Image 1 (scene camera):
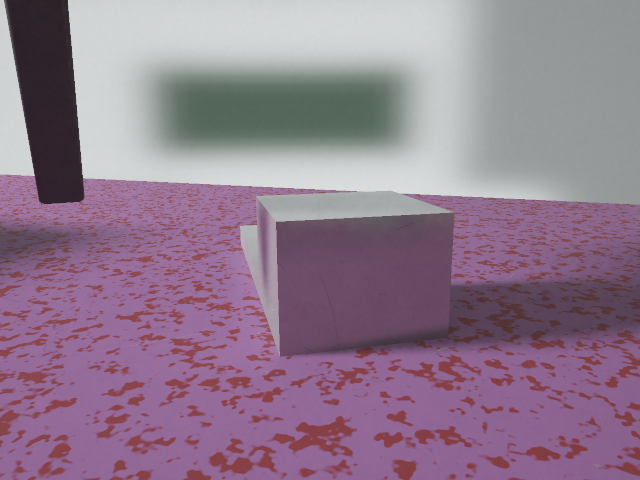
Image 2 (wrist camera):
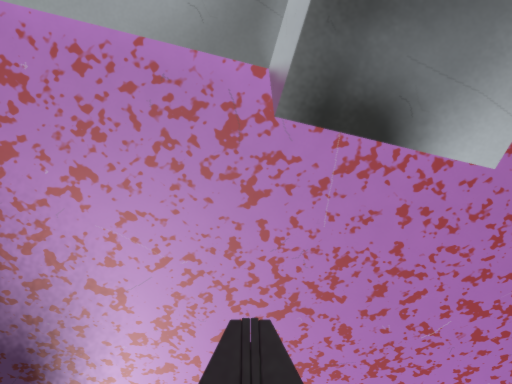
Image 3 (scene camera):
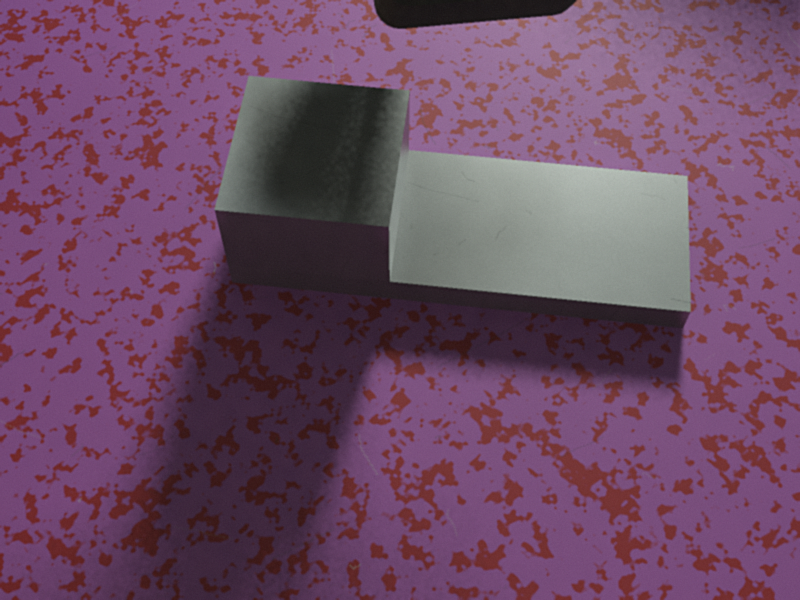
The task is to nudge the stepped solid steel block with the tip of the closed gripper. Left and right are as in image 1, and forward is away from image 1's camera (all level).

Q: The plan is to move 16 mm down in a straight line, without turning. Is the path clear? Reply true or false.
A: true
